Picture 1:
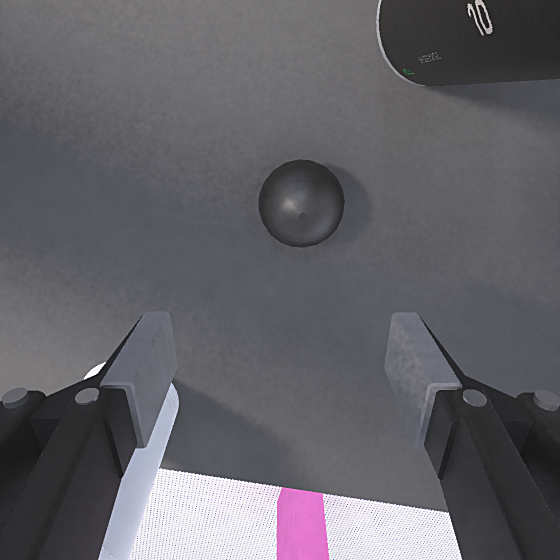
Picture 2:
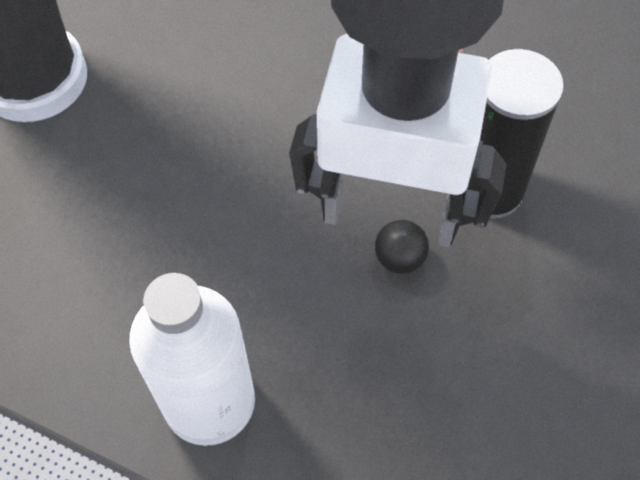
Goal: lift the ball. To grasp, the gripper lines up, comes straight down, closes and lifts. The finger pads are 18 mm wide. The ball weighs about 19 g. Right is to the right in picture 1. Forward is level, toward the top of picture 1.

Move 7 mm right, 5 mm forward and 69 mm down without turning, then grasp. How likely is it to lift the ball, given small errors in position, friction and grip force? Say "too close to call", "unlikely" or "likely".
too close to call
